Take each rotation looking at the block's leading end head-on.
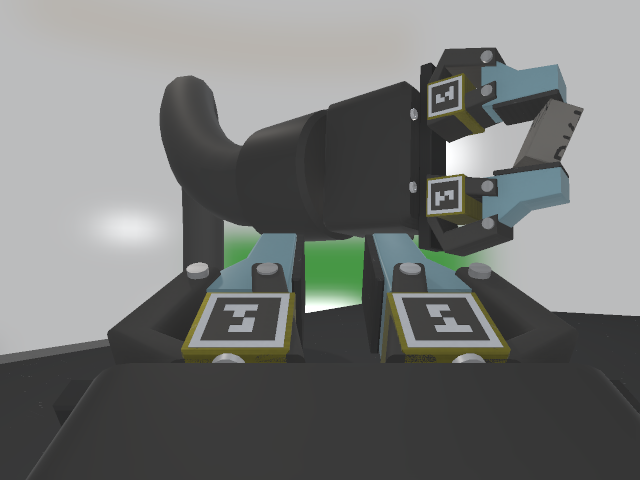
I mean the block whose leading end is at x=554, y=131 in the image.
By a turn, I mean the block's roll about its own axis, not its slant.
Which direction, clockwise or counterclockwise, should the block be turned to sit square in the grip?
counterclockwise
